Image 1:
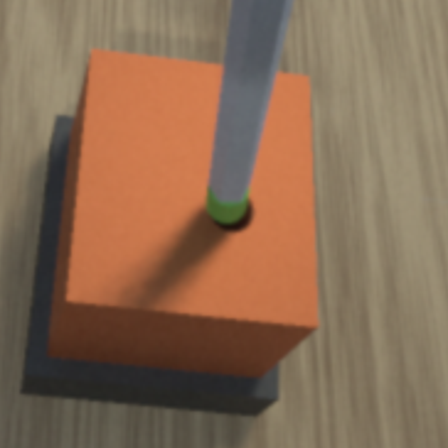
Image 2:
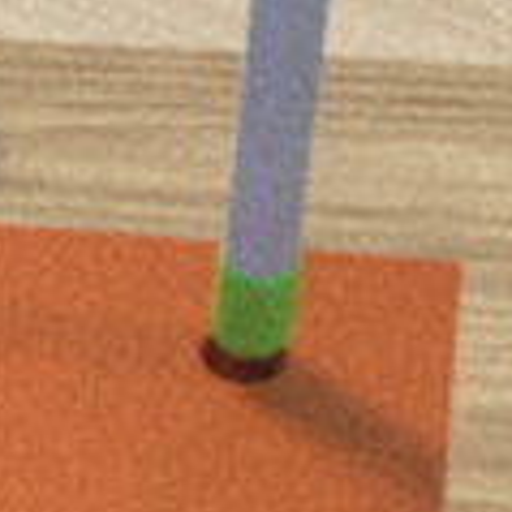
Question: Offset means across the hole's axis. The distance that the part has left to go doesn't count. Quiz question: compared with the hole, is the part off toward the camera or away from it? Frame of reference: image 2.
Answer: Toward it

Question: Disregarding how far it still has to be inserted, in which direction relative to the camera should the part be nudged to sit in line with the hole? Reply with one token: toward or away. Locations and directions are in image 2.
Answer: away

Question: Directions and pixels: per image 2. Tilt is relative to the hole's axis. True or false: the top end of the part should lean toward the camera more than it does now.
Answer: False

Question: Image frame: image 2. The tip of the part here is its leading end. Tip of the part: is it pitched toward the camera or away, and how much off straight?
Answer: Away, 9°

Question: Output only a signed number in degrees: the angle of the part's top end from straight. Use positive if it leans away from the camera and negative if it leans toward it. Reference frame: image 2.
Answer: -9

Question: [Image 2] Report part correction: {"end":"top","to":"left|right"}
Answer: {"end":"top","to":"left"}
